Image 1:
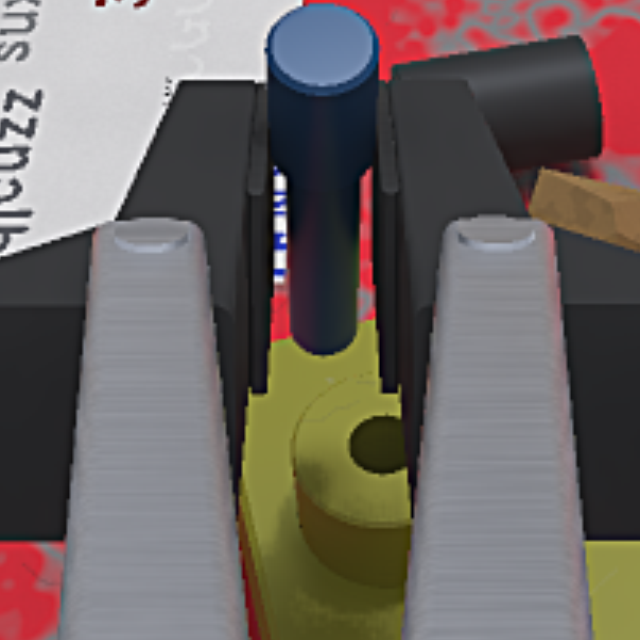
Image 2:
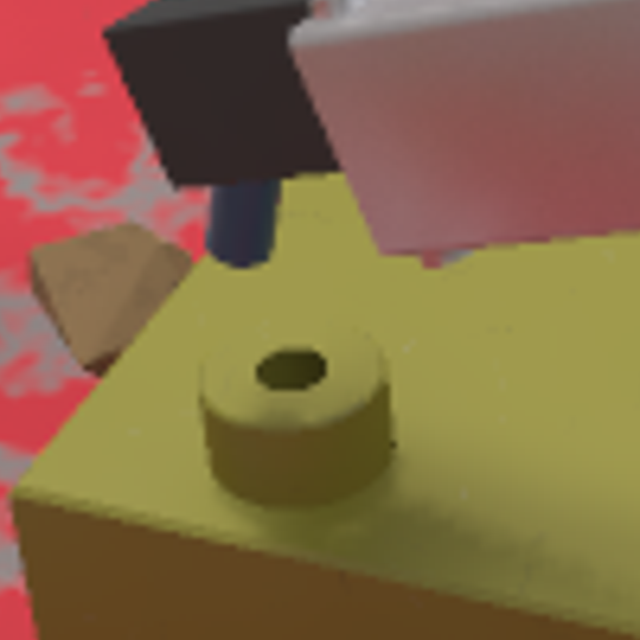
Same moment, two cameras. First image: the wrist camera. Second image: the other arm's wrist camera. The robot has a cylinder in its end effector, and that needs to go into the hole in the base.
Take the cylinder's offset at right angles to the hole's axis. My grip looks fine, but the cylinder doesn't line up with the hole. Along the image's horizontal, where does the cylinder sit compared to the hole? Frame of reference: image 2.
To the left of it.
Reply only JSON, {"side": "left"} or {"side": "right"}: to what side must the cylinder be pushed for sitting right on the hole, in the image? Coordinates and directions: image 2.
{"side": "right"}
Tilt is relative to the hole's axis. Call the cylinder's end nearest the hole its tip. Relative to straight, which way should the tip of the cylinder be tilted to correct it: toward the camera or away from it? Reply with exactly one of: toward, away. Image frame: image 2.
toward
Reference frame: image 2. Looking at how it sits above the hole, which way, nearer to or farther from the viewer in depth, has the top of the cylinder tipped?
Toward the viewer
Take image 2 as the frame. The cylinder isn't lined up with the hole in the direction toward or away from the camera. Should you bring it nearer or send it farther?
Farther
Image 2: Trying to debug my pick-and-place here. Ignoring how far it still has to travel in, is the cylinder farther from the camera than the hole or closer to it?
Closer
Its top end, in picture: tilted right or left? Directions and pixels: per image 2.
right
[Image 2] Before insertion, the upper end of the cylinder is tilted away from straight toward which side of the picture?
Right
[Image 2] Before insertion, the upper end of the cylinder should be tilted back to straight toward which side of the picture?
Left
